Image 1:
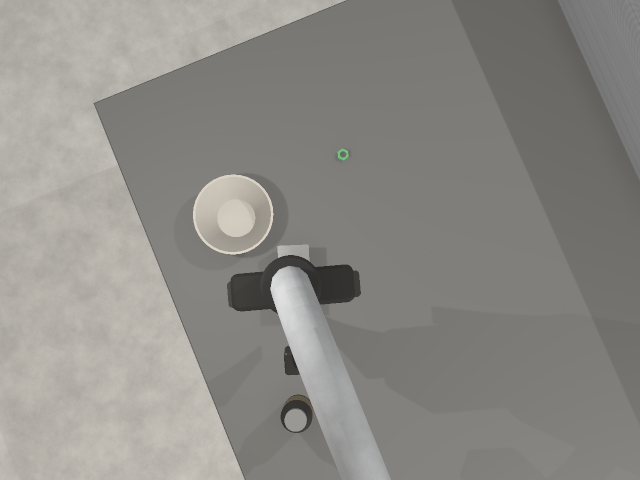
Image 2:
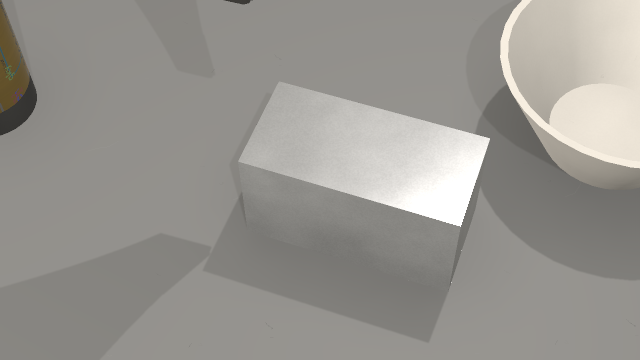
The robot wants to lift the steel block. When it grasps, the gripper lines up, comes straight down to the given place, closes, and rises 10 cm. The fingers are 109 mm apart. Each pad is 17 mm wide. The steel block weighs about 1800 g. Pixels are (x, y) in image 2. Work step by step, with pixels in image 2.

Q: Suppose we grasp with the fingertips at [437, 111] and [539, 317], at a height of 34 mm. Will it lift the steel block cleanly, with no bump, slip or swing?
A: Way in: clear.
The fingers overlap it by 19 mm from their tips.
They meet a corner or a slope.
That's too steep for friction to hold.
Answer: No
